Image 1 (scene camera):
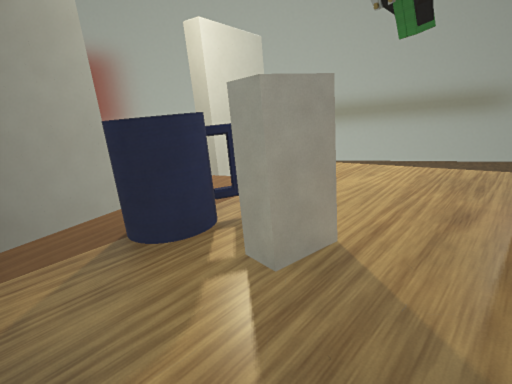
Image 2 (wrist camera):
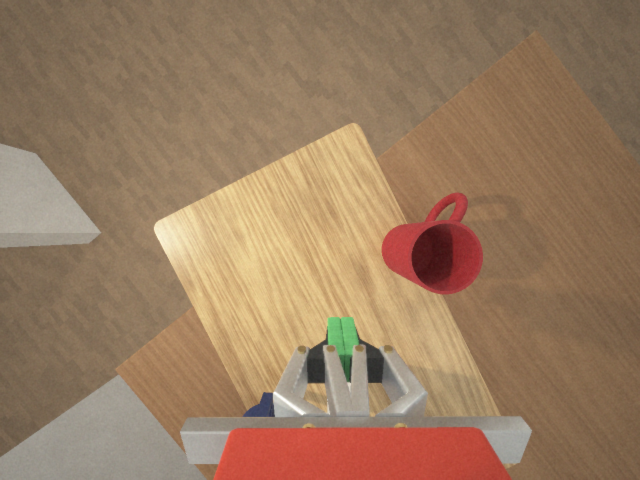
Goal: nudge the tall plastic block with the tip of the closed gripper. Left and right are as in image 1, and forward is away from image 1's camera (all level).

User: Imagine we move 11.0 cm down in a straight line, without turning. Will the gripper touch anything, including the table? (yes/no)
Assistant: no
